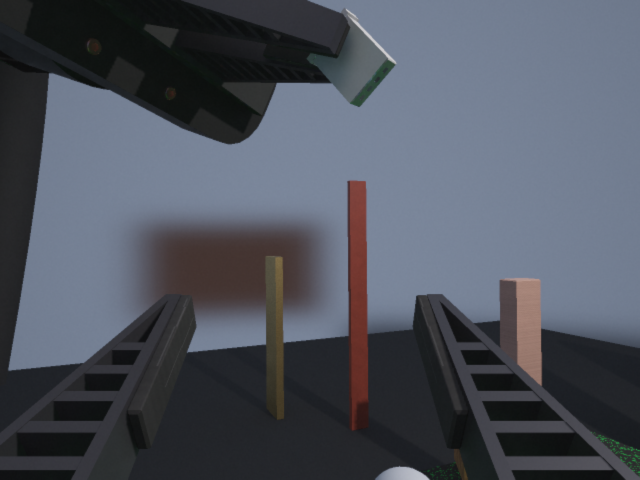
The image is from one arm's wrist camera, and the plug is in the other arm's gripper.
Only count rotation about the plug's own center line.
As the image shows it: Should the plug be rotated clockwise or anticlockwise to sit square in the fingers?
clockwise
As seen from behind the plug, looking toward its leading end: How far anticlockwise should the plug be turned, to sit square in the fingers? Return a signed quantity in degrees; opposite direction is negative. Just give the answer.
13.6
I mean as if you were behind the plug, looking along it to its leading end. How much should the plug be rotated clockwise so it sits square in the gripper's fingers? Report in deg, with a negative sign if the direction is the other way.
-13.6
